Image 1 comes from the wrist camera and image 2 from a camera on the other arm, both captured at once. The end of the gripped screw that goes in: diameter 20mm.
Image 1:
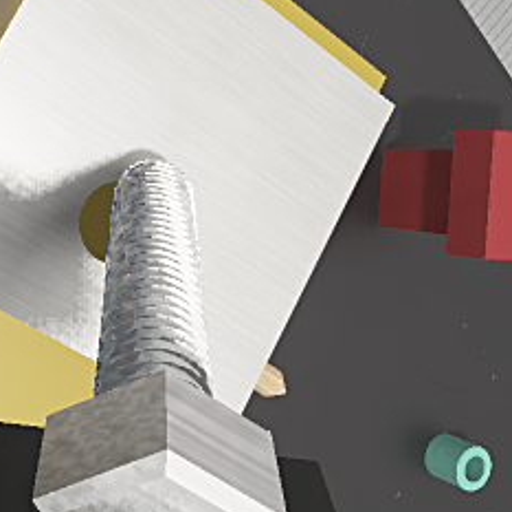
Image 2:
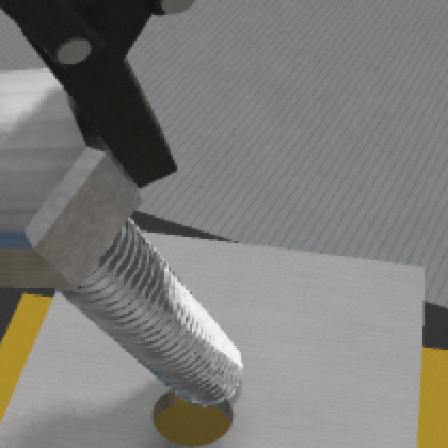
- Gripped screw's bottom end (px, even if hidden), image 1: [153, 195]
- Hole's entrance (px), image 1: [118, 223]
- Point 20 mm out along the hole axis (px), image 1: [152, 229]
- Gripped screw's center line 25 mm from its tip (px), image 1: [153, 236]
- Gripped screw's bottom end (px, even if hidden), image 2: [207, 371]
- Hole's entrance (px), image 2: [192, 415]
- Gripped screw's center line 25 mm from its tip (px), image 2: [180, 344]
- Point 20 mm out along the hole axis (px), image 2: [193, 362]
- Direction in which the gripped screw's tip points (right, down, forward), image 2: [0.31, 0.35, 0.89]
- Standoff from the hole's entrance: 7 mm
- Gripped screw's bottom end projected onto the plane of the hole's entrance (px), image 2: [206, 389]
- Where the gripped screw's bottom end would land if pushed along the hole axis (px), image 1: [141, 194]
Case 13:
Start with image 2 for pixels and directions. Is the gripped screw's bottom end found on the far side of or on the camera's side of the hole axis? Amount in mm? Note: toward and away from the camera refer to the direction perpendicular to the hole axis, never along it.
9 mm to the far side
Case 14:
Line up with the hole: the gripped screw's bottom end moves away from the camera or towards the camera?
Towards
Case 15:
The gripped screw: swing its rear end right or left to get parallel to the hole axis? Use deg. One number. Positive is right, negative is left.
15
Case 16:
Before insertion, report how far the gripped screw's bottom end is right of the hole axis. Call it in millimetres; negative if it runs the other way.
4
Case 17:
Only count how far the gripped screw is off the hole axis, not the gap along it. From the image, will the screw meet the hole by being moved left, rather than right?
Yes
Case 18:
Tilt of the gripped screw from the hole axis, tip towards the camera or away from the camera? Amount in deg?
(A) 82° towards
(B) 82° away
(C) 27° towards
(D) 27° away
D
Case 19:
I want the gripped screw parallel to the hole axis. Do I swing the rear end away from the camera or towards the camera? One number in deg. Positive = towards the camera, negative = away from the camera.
-27
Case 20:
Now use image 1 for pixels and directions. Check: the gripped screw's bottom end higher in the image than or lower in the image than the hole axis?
Higher
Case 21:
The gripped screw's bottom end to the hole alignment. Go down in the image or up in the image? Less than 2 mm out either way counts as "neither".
Down
